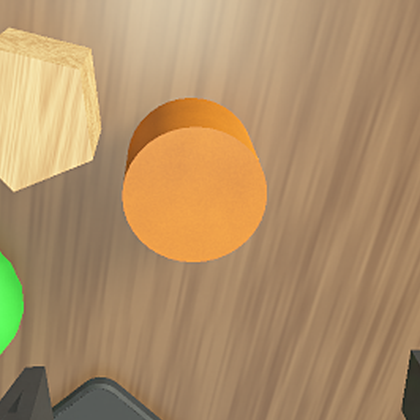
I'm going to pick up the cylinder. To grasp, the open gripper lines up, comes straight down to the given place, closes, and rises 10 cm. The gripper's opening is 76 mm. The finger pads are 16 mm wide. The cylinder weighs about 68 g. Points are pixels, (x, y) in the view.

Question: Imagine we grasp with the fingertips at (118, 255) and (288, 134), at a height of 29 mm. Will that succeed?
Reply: Yes
